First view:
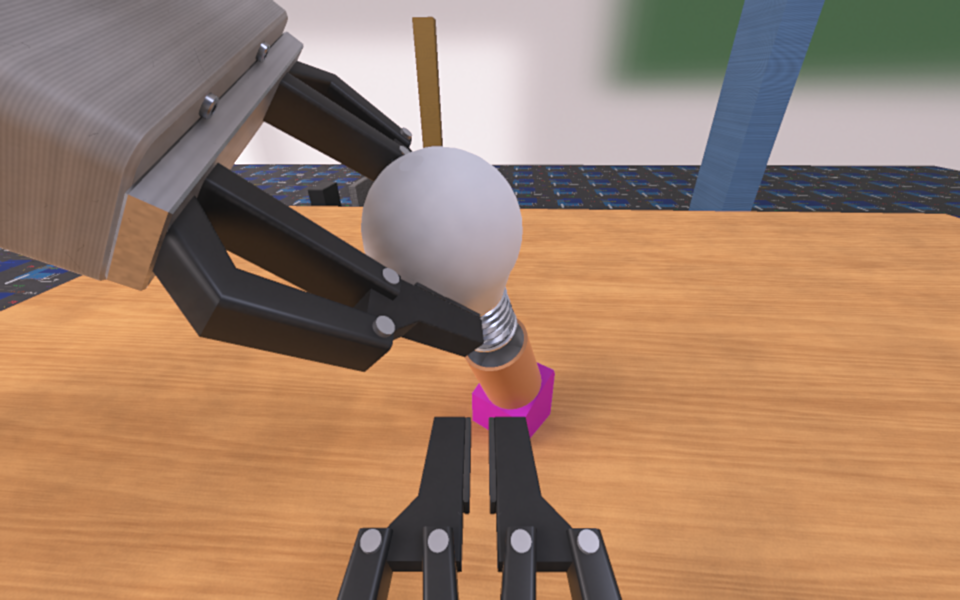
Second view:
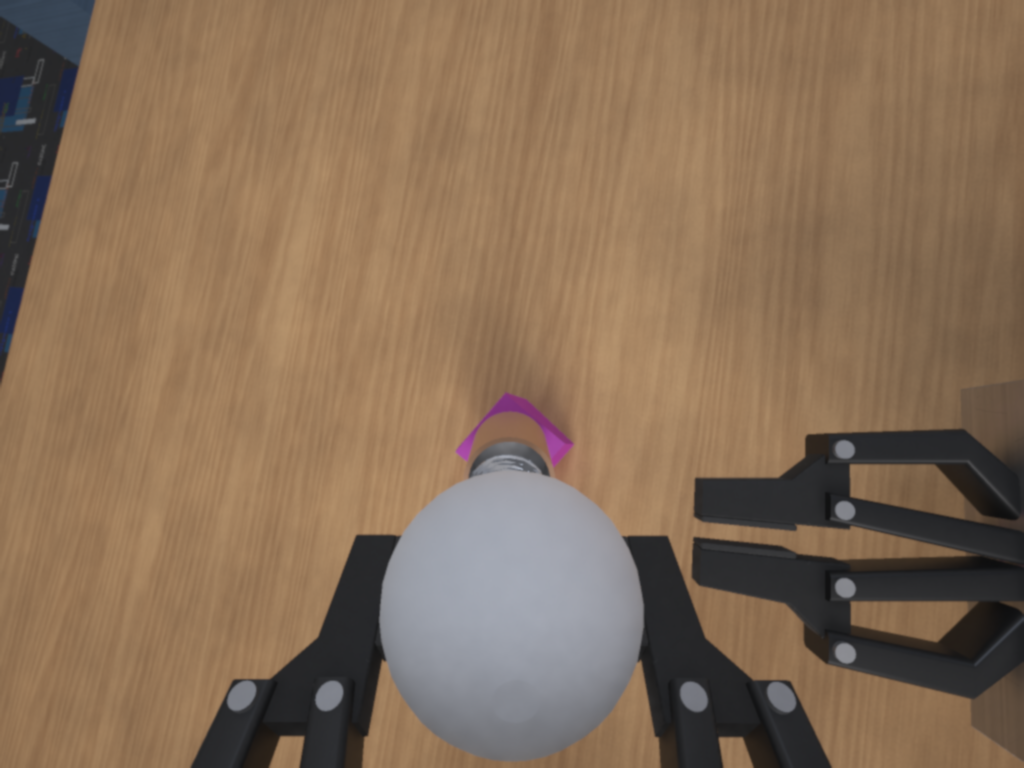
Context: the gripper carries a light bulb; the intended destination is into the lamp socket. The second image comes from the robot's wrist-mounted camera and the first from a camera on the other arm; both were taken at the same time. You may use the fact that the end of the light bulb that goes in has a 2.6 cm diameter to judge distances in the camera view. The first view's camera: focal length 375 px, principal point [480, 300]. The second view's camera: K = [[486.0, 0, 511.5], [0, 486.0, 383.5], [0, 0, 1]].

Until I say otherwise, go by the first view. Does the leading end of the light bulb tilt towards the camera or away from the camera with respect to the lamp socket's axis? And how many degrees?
Away, 1°

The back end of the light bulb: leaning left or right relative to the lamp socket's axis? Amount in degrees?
Left, 1°

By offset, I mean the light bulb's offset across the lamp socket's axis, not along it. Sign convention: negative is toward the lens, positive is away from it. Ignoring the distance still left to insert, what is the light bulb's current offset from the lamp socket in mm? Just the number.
0.7

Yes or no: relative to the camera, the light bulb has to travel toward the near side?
Yes
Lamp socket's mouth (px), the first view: [494, 340]
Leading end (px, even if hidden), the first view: [488, 327]
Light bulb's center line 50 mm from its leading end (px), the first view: [450, 246]
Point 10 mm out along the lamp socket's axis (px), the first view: [488, 328]
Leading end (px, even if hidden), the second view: [506, 492]
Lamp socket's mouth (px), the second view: [509, 481]
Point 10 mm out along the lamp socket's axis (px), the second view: [509, 493]
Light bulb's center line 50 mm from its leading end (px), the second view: [510, 581]
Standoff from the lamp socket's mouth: 0.93 cm
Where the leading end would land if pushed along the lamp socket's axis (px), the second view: [507, 481]
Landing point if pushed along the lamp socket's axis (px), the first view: [493, 339]

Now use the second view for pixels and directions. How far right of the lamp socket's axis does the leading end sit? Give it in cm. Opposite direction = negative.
-0.07

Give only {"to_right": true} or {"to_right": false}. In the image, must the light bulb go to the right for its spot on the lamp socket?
{"to_right": true}
